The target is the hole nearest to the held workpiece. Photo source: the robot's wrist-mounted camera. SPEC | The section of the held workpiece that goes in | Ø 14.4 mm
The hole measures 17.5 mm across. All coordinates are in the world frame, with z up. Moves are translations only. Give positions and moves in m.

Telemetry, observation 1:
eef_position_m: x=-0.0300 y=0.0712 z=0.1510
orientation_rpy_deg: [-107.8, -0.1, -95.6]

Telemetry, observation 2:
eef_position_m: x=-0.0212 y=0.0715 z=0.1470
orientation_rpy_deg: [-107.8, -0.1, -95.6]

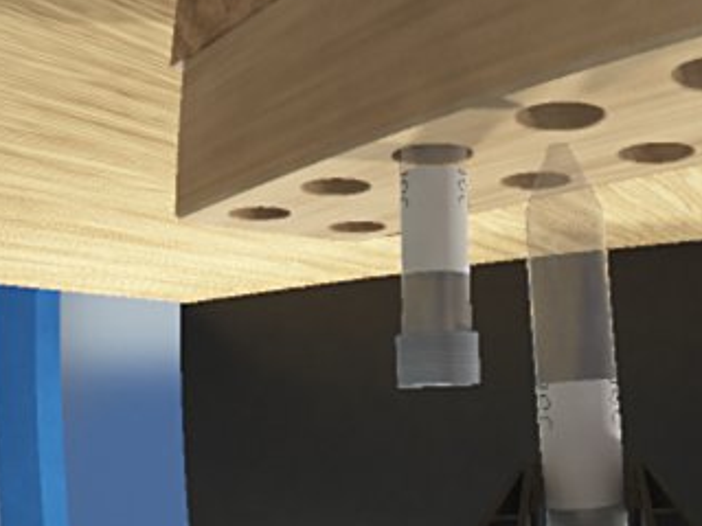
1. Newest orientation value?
[-107.8, -0.1, -95.6]
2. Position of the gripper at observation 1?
x=-0.0300 y=0.0712 z=0.1510
